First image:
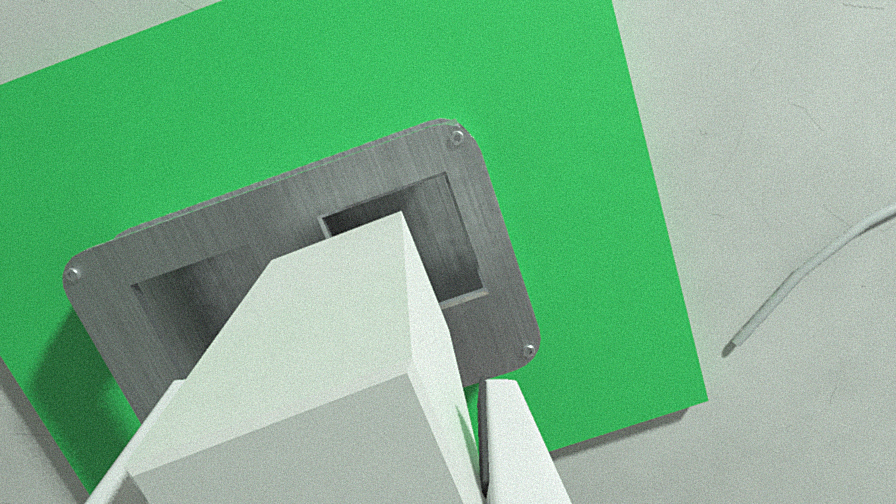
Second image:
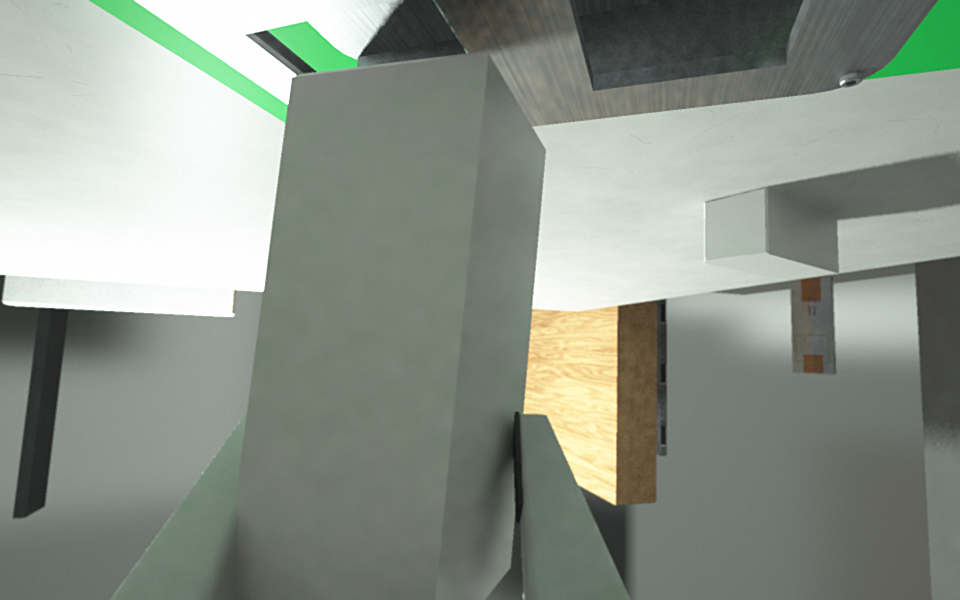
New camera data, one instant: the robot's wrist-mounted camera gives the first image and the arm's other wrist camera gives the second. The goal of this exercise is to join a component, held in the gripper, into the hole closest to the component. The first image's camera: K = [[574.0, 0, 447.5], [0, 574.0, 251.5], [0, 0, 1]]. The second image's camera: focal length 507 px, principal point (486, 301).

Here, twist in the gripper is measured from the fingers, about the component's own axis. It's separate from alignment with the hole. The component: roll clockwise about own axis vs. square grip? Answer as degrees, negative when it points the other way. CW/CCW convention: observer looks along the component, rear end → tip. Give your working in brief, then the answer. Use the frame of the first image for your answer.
Across its tip, its midline runs from (304, 317) to (421, 272)
Square in the fingers, that would run from (299, 297) to (425, 293)
So it's rolled about 20° anticlockwise
=> -20
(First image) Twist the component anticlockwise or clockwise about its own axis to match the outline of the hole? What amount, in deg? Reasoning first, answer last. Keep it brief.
Across its tip, its midline runs from (304, 317) to (421, 272)
Matched to the hole, that would run from (304, 316) to (422, 273)
So it's rolled about 1° anticlockwise
=> 1° clockwise
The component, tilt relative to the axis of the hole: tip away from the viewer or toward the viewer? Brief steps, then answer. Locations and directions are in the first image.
If it were straight, the component would be seen about 22° from end-on
It's seen about 20° from end-on
Its rear end leans 22 - 20 = 2° toward the viewer, so its tip points away from the viewer
=> away
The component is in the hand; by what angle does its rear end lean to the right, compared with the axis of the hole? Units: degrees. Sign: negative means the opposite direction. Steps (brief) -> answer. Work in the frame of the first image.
Tip at (363, 295)
50 mm back along its center line: (351, 377)
If it were straight, that would be at (337, 381)
The difference has a component of 12.9 px to the right
At about 4.92 px/mm, that's 12.9 / 4.92 = 2.6 mm
Its rear end leans asin(2.6 / 50) = 3° that way, so its tip points to the left
=> 3
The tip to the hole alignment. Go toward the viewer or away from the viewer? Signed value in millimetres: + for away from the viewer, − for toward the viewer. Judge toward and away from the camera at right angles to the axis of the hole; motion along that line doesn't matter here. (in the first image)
-10.3
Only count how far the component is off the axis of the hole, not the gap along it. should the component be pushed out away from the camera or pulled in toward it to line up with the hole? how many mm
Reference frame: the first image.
pulled in toward the camera, 10.3 mm
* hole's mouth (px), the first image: (404, 256)
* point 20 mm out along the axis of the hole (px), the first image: (402, 277)
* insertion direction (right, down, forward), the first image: [-0.04, -0.28, 0.96]
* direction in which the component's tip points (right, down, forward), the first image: [-0.09, -0.27, 0.96]
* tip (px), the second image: (433, 112)
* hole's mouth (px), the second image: (386, 73)
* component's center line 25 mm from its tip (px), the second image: (420, 231)
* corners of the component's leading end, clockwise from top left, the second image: (301, 74), (485, 51), (540, 143), (400, 150)
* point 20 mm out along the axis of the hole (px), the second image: (381, 160)
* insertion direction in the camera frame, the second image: [0.04, -0.99, 0.10]
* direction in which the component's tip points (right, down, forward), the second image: [0.09, -0.99, 0.09]
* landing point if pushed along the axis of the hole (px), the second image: (435, 54)
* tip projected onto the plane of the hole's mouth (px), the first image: (367, 280)
